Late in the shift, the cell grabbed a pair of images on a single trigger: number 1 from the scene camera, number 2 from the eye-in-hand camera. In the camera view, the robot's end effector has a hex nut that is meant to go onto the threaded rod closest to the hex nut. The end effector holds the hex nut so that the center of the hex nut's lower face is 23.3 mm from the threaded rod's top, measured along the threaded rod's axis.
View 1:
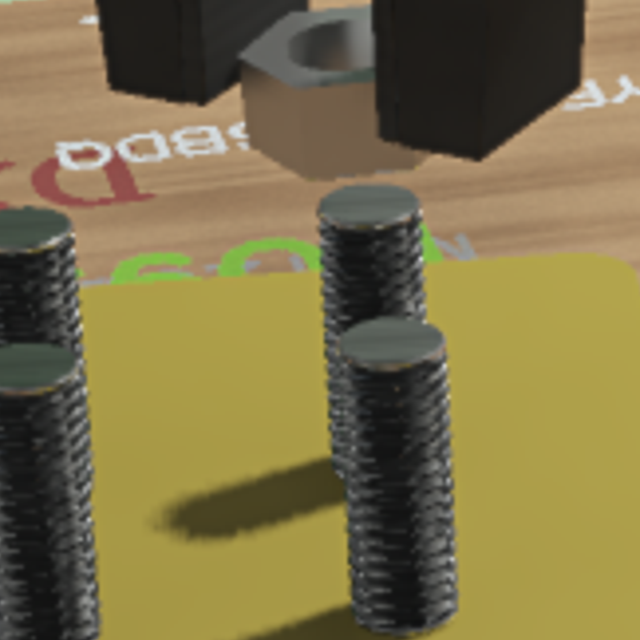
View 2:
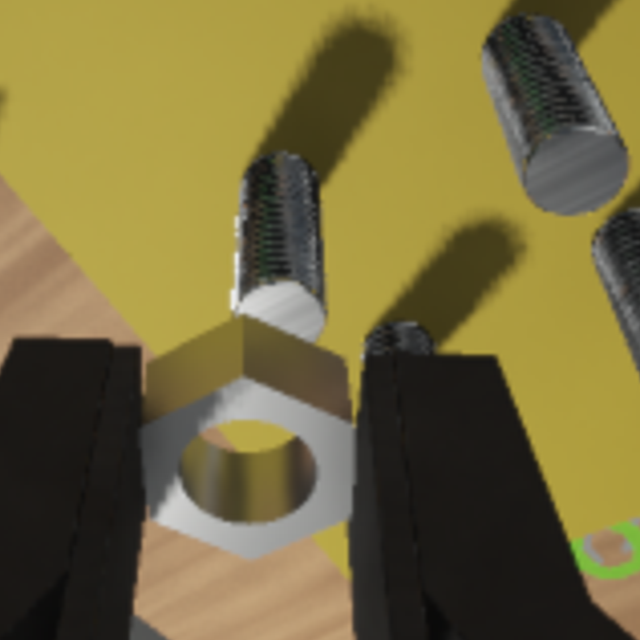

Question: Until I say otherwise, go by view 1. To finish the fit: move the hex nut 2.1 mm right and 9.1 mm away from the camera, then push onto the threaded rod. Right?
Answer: Not yet. Swing the hex nut's rear end 2.5° right, pivoting on its leading end. Then make that move, and guide it straight on.
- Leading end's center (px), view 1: (356, 137)
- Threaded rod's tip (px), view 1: (391, 339)
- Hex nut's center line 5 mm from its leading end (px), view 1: (351, 83)
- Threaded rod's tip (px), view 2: (279, 319)
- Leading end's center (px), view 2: (247, 403)
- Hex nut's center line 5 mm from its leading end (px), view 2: (247, 443)
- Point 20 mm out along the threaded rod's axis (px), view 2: (279, 455)
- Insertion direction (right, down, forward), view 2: [0.09, -0.56, 0.82]
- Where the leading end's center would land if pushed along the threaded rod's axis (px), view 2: (253, 247)
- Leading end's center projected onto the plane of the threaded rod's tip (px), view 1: (369, 386)
